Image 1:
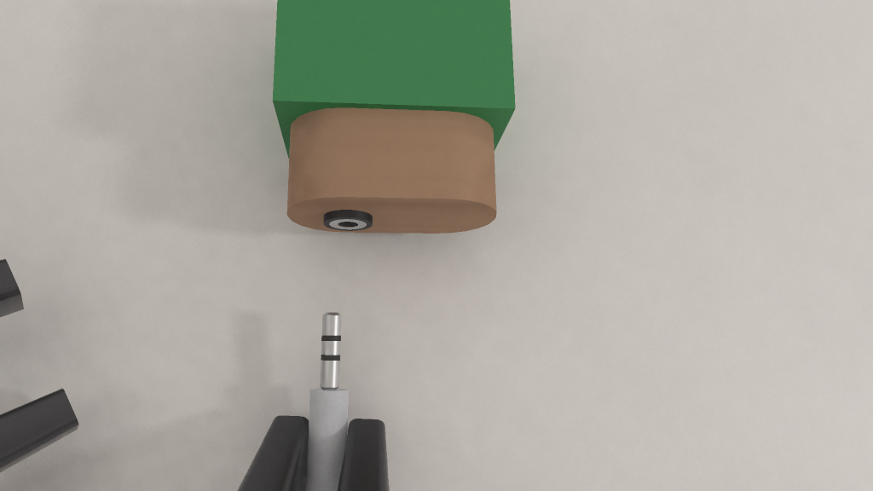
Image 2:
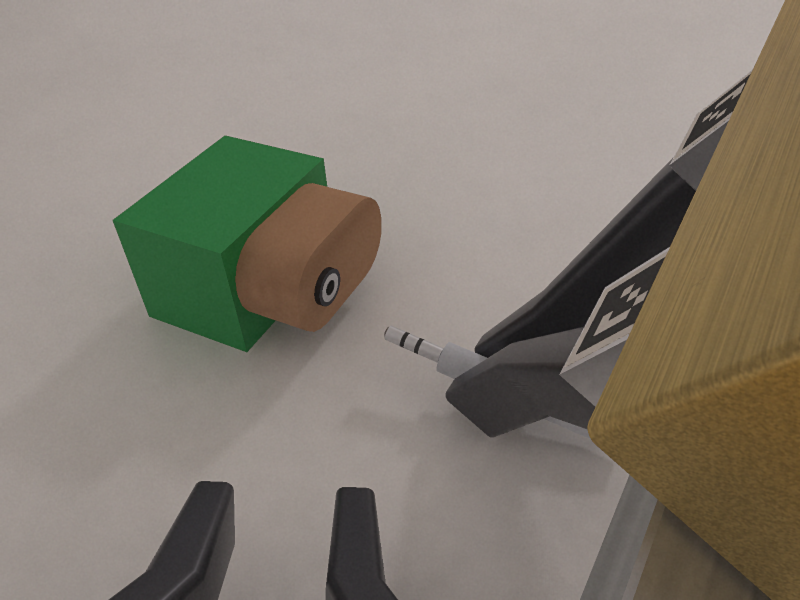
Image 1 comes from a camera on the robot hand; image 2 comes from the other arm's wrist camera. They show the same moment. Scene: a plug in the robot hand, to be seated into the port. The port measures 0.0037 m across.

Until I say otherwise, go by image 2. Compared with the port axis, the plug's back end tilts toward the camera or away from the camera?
Away

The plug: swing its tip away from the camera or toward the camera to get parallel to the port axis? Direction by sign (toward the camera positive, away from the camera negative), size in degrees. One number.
-4.3

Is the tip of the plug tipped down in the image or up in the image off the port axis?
Up

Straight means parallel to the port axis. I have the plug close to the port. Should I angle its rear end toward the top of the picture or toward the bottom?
Top

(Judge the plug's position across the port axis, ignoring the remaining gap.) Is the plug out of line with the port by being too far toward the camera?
No

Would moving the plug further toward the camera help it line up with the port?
Yes
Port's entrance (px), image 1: (348, 224)
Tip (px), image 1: (332, 312)
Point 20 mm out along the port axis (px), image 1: (346, 333)
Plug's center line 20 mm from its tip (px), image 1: (328, 423)
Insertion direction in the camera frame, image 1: [-0.02, -0.97, 0.25]
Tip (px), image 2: (386, 331)
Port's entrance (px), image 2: (330, 287)
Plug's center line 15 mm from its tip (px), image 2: (447, 358)
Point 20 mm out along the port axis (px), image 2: (409, 312)
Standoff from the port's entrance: 15.5 mm
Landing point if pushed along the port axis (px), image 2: (326, 312)
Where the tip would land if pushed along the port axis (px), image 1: (333, 231)
